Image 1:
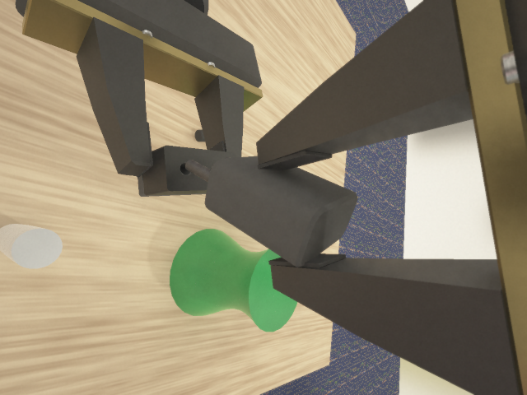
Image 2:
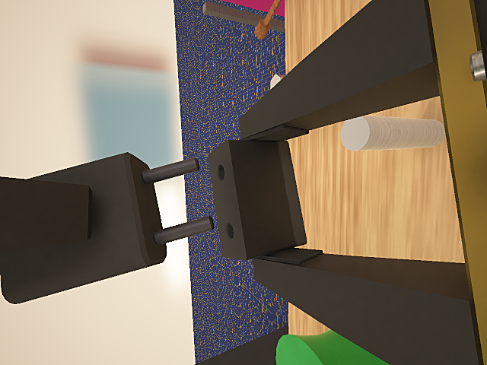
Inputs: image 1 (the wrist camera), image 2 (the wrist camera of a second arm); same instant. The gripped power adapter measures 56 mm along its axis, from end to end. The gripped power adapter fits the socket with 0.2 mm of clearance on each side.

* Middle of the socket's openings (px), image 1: (205, 169)
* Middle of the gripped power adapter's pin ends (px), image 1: (208, 162)
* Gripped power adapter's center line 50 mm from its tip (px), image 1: (316, 219)
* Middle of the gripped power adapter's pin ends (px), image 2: (205, 192)
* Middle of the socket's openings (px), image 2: (225, 201)
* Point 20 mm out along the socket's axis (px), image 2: (161, 209)
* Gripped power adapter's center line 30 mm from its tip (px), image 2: (109, 218)
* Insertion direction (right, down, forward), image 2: [0.86, -0.07, 0.51]
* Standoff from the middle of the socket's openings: 6.8 mm
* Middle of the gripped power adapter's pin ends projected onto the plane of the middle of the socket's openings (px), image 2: (225, 190)
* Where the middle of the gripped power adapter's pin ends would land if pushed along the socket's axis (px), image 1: (198, 165)
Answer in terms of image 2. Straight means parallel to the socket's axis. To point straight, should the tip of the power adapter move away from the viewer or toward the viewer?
away
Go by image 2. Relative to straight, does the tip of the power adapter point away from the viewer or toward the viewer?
toward
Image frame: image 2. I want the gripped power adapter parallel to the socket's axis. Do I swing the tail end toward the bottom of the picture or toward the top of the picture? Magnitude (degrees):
Up, 9 degrees
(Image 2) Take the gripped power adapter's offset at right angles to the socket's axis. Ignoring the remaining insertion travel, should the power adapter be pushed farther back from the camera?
Yes.
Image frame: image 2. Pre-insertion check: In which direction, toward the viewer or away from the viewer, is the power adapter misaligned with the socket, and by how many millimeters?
Toward the viewer, 1.2 mm
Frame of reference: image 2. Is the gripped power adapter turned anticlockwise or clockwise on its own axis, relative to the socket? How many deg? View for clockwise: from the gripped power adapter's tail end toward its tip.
Anticlockwise, 7 degrees
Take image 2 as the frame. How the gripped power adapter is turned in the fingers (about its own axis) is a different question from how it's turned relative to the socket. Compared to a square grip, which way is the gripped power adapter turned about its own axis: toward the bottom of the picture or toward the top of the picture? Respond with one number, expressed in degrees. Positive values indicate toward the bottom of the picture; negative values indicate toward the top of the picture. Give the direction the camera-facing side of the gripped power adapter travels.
-10
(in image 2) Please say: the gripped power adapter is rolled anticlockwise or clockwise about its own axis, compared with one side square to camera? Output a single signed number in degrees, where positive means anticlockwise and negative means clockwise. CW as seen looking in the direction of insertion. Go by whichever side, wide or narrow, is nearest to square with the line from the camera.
12
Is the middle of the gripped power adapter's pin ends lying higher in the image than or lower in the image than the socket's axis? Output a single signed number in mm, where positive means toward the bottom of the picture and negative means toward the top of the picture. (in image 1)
-2.3
